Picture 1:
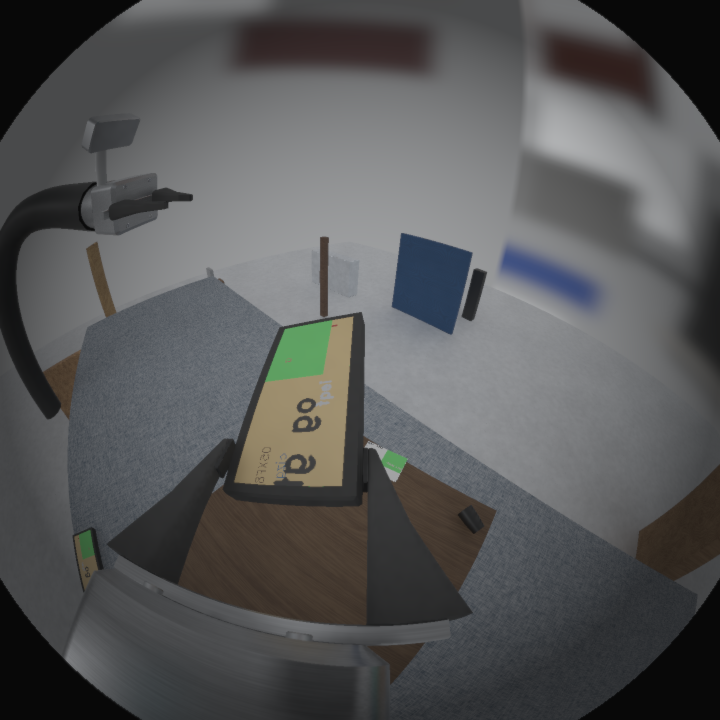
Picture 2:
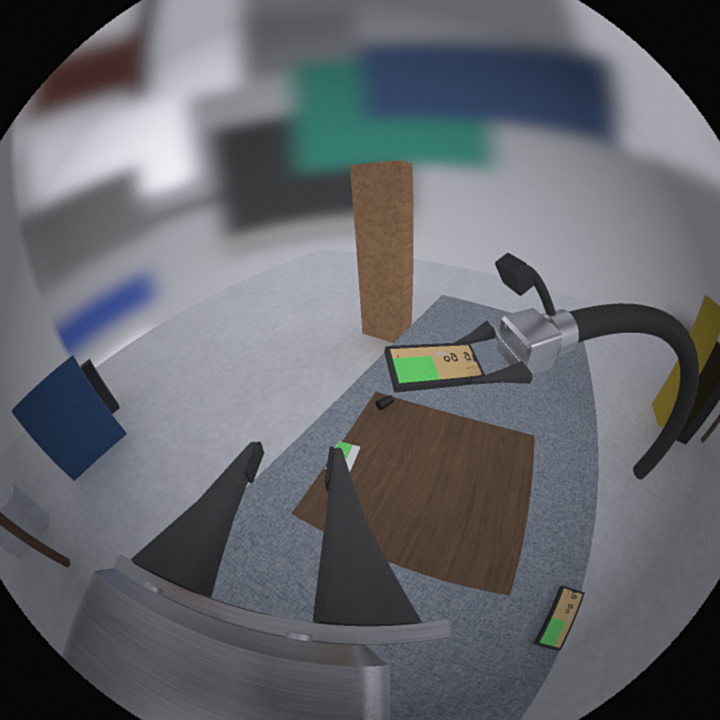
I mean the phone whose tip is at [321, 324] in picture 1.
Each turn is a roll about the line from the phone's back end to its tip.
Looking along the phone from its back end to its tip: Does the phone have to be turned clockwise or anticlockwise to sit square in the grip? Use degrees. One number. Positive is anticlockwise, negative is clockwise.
-12
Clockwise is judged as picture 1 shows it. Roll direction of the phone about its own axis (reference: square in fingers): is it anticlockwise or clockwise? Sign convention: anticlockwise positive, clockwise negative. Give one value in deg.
12
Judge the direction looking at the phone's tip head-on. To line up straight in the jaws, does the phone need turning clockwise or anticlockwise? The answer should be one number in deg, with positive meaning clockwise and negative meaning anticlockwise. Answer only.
-12
